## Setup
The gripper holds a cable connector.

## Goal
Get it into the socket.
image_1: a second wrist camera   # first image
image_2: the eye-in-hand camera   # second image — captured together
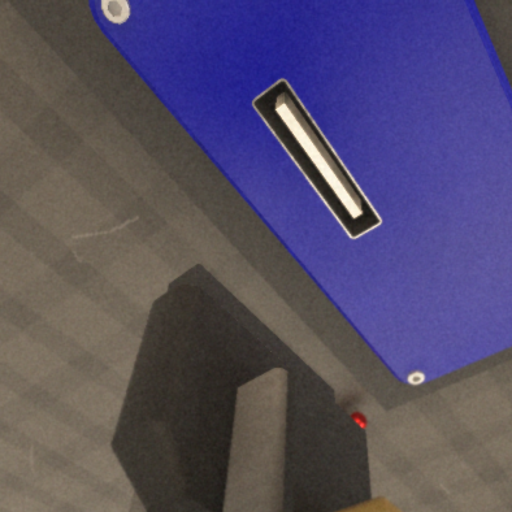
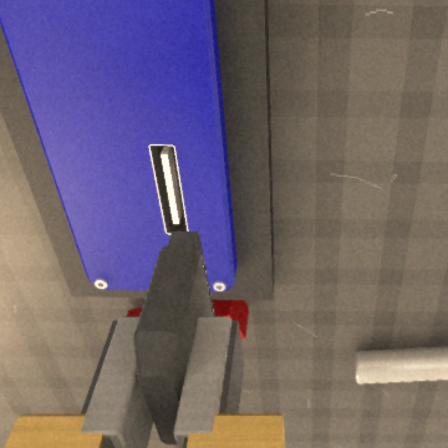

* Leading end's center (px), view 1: (259, 341)
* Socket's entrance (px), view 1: (321, 166)
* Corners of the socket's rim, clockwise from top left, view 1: (252, 102), (283, 79), (381, 222), (353, 238)
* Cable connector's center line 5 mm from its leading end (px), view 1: (257, 363)
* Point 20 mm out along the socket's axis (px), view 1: (323, 221)
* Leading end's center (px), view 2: (195, 280)
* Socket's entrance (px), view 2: (170, 192)
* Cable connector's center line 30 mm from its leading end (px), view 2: (172, 384)
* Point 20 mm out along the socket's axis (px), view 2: (155, 236)
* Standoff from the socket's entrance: 39.1 mm
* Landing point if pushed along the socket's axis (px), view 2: (216, 187)
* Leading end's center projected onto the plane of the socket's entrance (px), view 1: (270, 214)
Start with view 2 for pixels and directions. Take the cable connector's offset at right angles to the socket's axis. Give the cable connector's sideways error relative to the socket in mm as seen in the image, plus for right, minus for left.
+13.3 mm
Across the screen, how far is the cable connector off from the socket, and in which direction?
13.3 mm to the right
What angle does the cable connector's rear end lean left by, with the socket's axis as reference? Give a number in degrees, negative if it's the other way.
0
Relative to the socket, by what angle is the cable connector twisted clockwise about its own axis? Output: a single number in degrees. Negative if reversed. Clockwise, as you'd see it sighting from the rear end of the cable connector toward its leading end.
-2
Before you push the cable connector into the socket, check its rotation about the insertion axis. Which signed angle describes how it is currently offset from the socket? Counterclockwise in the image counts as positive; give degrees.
+2°
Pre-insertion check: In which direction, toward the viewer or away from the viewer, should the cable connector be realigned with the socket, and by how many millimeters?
Away from the viewer, 7.1 mm
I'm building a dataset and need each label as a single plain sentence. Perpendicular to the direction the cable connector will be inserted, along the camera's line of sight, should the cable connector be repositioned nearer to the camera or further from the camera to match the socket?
It should be repositioned further from the camera.
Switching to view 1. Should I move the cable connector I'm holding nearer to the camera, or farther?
I should move it nearer.
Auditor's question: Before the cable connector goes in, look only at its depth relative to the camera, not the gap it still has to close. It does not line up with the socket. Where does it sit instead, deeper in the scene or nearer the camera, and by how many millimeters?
Deeper in the scene, 11.1 mm
